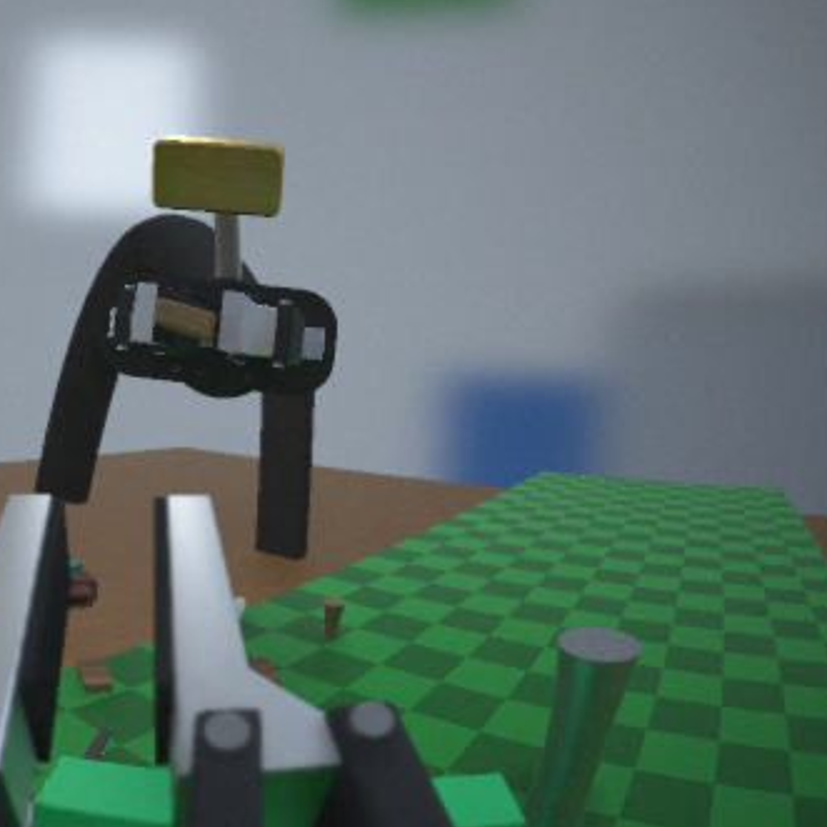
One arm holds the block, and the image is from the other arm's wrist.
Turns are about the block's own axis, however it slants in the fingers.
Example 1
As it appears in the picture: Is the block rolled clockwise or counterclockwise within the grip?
clockwise
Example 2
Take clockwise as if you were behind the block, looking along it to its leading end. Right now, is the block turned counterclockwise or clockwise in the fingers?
counterclockwise
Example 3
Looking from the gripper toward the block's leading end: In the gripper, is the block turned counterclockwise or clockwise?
counterclockwise
